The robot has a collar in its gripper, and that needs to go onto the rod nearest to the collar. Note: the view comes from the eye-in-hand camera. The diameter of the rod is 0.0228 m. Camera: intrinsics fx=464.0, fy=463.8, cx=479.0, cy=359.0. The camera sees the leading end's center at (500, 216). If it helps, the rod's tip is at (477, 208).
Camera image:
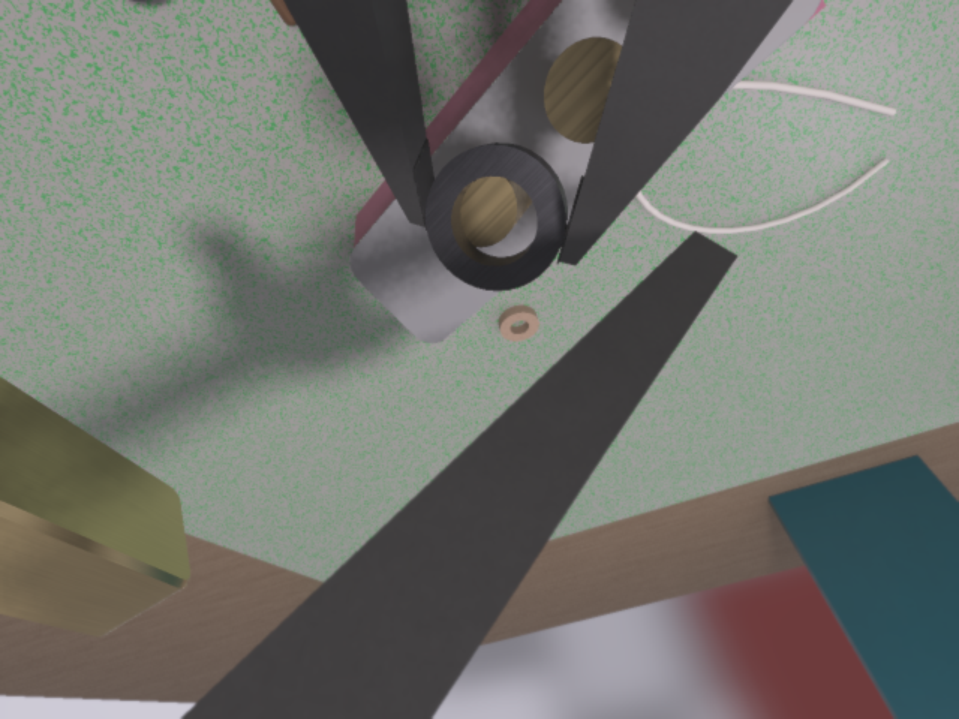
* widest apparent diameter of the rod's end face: 82 px
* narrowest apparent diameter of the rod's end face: 76 px
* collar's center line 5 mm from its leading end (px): (496, 219)
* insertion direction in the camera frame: [0.23, -0.46, 0.86]
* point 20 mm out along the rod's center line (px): (459, 222)
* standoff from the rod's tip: 2 mm
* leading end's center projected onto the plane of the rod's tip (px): (501, 215)
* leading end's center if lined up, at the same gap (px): (476, 209)

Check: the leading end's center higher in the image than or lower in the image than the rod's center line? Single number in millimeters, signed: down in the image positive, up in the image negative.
2

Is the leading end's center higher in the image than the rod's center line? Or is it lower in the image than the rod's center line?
lower

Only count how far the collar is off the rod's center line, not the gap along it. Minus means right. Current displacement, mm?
-7 mm

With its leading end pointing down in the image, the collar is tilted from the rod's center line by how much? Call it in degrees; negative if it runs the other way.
0
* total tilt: 0°
